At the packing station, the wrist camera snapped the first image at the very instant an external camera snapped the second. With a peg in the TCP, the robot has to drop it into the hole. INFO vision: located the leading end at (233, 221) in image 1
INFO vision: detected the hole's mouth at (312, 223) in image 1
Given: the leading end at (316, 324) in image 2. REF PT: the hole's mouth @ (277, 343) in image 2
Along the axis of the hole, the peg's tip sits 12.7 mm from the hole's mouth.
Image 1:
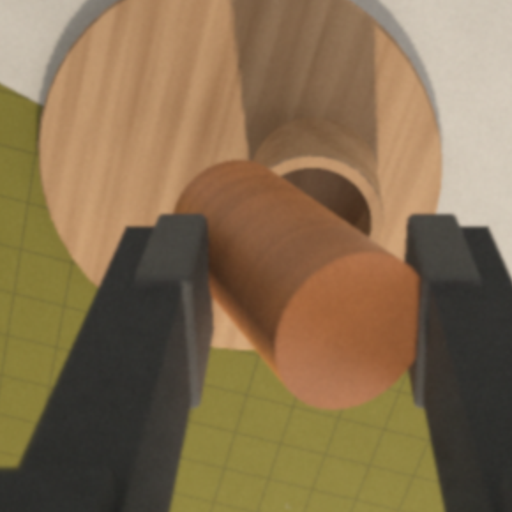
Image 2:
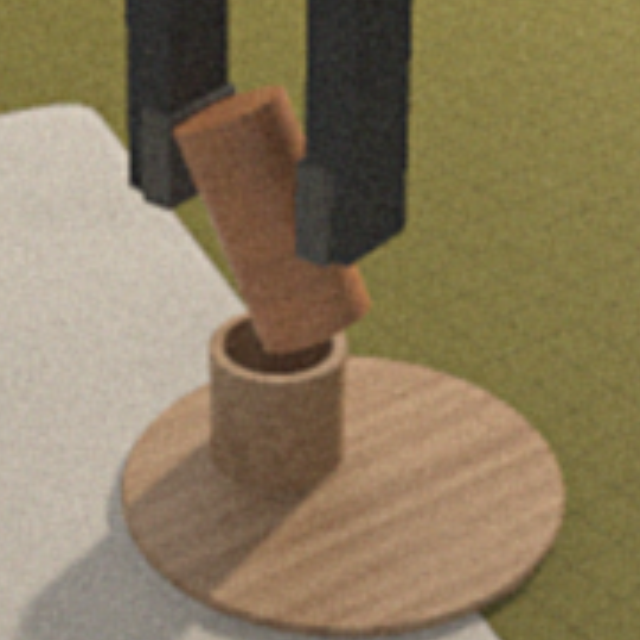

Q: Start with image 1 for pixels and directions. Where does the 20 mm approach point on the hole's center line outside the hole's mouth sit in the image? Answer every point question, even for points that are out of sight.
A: (310, 269)
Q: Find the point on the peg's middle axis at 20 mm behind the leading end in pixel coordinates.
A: (277, 262)
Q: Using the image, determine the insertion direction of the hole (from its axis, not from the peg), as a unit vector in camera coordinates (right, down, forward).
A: [0.02, -0.42, 0.91]
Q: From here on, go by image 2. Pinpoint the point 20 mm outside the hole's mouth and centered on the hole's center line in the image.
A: (278, 257)
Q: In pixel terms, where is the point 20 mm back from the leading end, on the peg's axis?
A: (278, 231)
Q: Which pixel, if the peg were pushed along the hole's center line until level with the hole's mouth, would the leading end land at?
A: (316, 379)
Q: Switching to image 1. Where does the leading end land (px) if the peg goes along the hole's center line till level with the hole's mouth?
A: (240, 195)
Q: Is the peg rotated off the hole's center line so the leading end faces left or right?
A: Left
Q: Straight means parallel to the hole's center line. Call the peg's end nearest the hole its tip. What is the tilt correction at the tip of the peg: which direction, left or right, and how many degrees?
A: Right, 26°
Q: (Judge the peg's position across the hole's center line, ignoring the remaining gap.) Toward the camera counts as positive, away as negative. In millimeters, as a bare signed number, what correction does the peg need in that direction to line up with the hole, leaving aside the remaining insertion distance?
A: -3.6
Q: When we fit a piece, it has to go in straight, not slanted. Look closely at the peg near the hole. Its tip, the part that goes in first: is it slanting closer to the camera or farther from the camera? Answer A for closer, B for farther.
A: B
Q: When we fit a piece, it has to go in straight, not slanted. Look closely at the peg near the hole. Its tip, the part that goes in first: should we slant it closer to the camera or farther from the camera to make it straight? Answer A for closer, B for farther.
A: A
